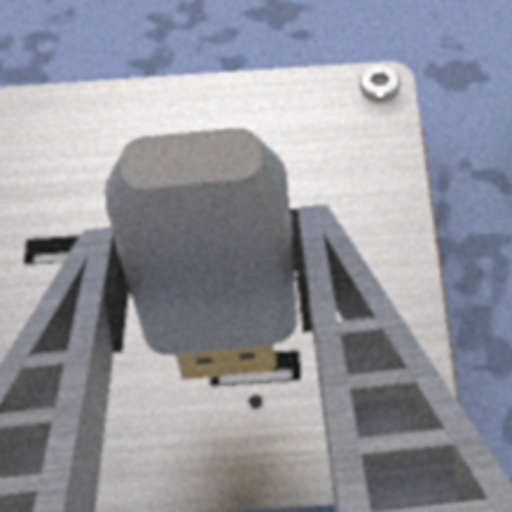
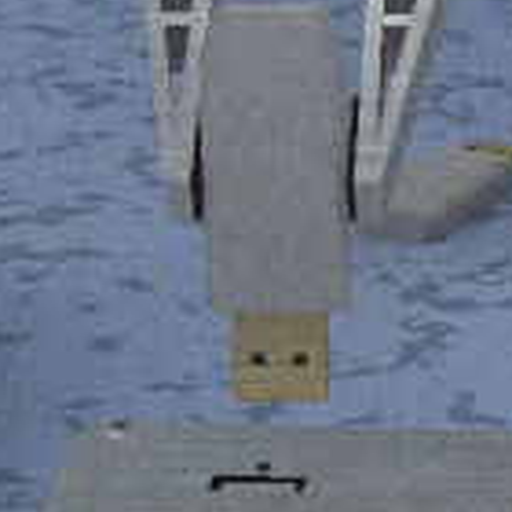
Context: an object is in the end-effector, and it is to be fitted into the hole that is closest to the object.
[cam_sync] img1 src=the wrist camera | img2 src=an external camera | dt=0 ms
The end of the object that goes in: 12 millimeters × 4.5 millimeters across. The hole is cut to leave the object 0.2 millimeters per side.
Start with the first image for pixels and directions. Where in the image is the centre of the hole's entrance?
(255, 368)
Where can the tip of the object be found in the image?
(227, 359)
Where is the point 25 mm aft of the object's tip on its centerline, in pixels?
(211, 272)
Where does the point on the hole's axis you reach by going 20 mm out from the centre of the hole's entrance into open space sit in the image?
(243, 281)
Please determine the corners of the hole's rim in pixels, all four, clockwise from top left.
(209, 355), (300, 349), (301, 380), (209, 387)
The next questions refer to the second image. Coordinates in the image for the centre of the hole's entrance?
(257, 483)
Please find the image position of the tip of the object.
(282, 399)
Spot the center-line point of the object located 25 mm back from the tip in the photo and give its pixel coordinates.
(276, 207)
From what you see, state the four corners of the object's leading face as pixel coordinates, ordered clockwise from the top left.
(237, 396), (329, 396), (326, 402), (233, 403)
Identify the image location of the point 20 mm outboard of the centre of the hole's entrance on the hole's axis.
(251, 337)
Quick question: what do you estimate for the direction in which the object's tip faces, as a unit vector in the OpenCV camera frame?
[0.01, 0.98, 0.20]
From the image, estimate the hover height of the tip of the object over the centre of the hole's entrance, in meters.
0.010 m
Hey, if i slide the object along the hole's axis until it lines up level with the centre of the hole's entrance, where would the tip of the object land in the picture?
(285, 470)
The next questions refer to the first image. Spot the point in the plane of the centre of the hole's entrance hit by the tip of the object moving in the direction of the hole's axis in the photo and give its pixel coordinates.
(234, 400)
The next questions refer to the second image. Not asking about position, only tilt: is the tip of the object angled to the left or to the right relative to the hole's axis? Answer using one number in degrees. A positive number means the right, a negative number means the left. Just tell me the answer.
-1
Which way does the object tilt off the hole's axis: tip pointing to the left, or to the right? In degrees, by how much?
Left, 1 deg
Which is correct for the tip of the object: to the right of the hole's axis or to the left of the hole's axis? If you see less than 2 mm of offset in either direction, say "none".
Right
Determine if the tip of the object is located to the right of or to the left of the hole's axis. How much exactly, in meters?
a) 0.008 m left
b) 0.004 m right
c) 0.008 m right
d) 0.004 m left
b
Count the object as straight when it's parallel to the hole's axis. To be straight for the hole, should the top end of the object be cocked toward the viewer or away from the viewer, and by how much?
Toward the viewer, 10°
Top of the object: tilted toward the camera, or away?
Away
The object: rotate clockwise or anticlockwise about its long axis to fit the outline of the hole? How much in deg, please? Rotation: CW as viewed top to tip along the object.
Clockwise, 3 deg
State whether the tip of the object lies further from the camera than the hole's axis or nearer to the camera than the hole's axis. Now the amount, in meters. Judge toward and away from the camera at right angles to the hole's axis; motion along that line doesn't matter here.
Further, 0.004 m
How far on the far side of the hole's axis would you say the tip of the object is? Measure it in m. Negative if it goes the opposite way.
0.004
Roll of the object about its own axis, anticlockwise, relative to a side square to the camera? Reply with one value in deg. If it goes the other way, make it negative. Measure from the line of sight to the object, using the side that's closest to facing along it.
-6
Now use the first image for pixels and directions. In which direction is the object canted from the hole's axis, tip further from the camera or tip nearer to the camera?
Further
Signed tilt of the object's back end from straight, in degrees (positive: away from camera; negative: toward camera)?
-10°
